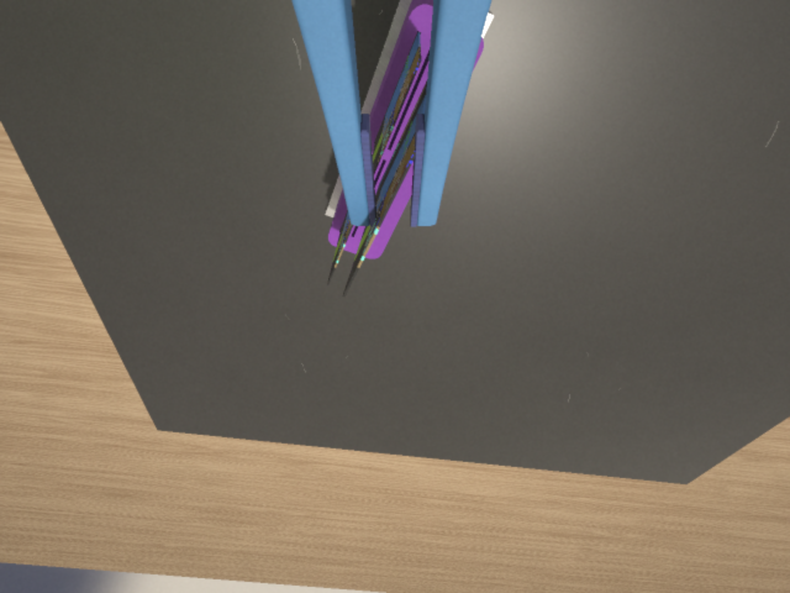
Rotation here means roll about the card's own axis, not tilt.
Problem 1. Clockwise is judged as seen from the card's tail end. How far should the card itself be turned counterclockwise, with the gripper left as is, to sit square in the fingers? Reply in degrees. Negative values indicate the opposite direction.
+24
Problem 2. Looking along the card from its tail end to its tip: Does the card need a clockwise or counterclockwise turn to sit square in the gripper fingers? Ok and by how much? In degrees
counterclockwise, 24°
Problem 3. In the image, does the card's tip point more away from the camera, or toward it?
away
